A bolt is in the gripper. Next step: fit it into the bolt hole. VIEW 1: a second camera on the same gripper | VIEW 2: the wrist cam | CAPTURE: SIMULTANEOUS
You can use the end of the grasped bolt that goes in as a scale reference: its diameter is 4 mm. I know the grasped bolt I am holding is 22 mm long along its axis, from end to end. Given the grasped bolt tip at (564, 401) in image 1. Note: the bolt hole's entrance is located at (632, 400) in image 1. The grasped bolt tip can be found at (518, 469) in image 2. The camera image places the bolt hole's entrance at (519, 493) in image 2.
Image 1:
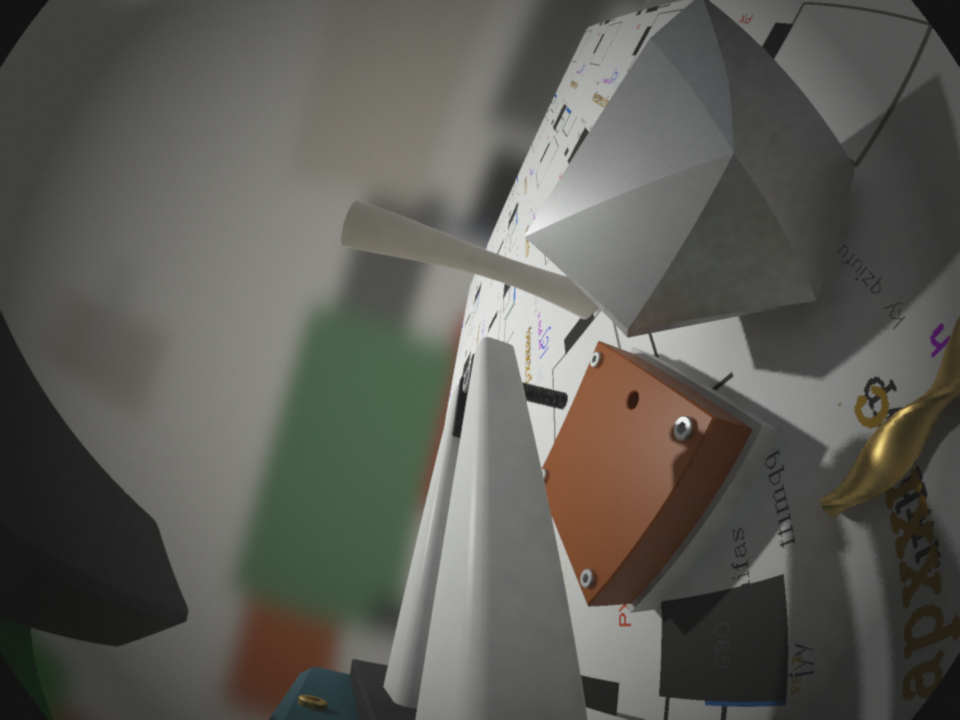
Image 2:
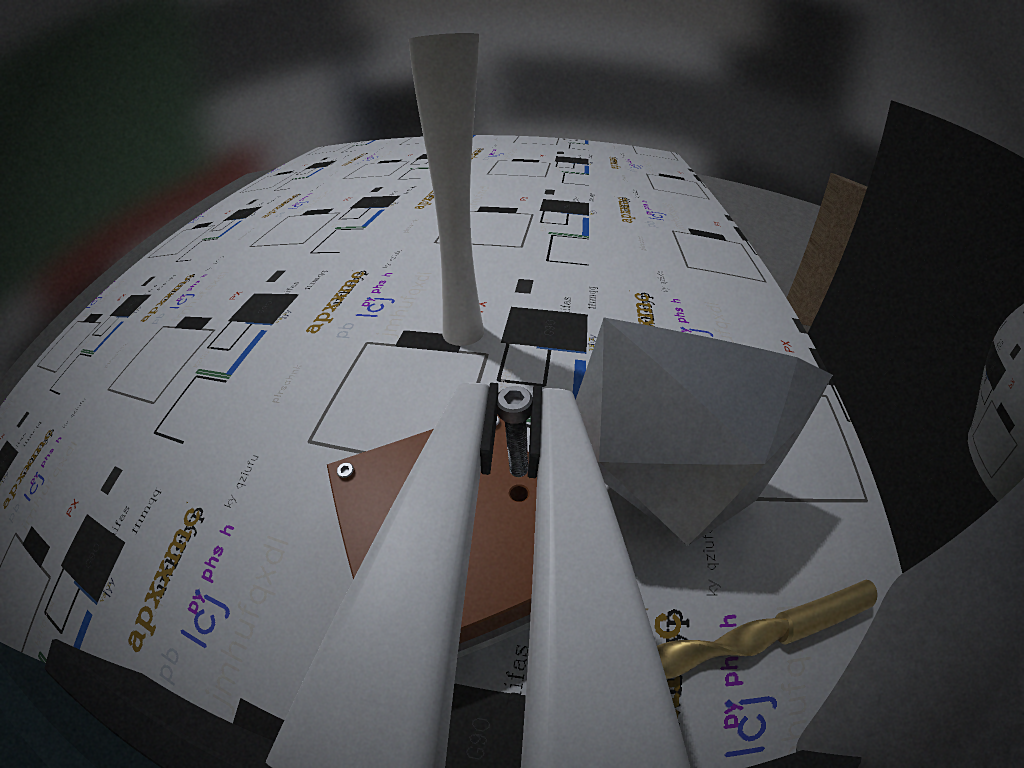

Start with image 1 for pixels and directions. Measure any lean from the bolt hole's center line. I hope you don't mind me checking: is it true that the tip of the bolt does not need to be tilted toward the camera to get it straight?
Yes
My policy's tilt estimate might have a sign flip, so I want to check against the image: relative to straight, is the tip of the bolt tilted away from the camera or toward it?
The tip is tilted toward the camera.
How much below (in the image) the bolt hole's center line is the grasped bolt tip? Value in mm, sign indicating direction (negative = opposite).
4.7
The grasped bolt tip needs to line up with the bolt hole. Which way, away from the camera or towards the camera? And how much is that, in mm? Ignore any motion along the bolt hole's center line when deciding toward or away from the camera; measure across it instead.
4.7 mm away
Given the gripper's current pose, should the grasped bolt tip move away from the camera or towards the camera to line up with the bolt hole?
Away
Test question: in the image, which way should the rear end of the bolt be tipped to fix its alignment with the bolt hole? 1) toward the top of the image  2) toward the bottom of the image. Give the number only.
1
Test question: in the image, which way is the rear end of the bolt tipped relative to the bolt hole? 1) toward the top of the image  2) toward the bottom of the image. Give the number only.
2
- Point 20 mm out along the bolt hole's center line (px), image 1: (566, 380)
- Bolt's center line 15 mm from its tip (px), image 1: (499, 385)
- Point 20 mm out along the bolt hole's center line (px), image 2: (520, 448)
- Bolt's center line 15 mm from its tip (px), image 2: (515, 424)
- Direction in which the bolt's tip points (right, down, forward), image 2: [0.05, 0.71, 0.70]
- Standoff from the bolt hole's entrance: 21.4 mm
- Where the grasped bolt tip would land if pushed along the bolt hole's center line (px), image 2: (517, 515)
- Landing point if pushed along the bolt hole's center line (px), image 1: (638, 421)
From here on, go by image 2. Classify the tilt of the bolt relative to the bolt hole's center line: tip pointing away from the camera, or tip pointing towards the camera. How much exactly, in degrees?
0.2° towards
